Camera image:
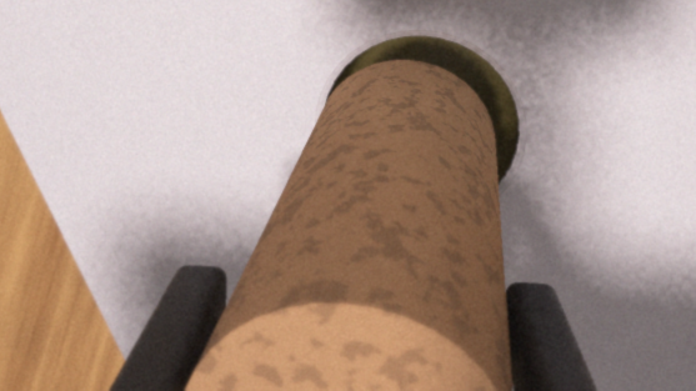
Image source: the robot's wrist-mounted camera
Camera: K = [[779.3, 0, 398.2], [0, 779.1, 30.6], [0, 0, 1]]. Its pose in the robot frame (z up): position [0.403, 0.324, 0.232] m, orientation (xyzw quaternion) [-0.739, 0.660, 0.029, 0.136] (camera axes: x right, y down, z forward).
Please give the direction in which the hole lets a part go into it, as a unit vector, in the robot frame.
[0.41, 0.17, -0.90]

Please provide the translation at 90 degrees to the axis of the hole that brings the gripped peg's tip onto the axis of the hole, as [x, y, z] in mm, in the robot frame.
[0.2, -2.2, -0.3]

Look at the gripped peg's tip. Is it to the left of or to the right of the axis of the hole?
Left

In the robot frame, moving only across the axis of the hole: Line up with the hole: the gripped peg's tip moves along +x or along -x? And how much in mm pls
+x, 0.2 mm

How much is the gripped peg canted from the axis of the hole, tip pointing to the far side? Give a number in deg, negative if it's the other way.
-1

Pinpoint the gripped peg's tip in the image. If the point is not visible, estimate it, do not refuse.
(405, 145)

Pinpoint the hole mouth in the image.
(419, 132)

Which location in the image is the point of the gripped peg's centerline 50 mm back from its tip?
(369, 327)

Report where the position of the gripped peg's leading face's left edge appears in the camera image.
(317, 129)

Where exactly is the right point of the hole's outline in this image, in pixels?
(517, 149)

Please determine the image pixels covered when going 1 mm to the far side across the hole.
5.0

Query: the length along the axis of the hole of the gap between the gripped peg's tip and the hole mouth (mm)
6.2 mm

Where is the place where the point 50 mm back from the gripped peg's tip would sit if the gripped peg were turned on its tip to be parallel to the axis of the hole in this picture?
(370, 323)

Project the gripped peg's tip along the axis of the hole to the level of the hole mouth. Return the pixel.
(407, 131)
